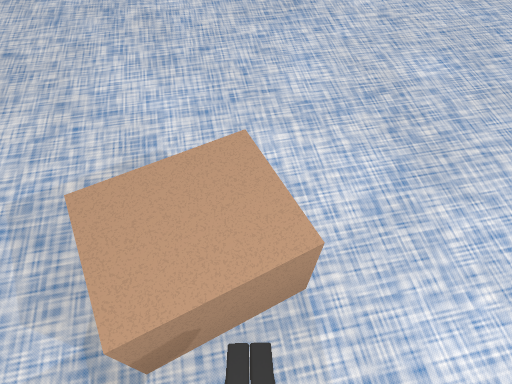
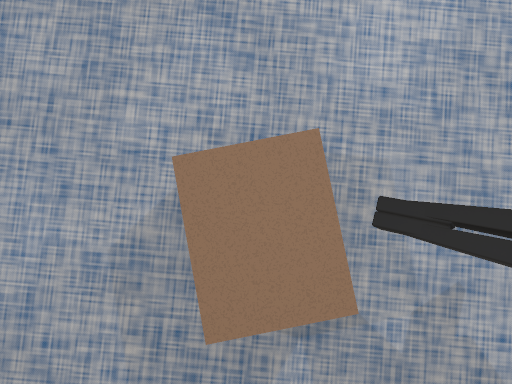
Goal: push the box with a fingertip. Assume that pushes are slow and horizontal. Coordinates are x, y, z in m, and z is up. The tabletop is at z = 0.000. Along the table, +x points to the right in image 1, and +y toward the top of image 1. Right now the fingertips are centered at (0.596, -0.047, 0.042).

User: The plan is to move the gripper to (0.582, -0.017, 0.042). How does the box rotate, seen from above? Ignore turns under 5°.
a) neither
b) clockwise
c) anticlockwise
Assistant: a

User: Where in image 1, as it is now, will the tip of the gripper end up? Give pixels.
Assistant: (211, 265)

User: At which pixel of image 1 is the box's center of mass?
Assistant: (197, 247)

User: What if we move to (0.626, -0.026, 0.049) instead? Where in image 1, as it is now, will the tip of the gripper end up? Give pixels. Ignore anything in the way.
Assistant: (343, 285)

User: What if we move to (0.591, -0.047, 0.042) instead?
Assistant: (233, 358)

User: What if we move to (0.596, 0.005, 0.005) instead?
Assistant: (250, 253)
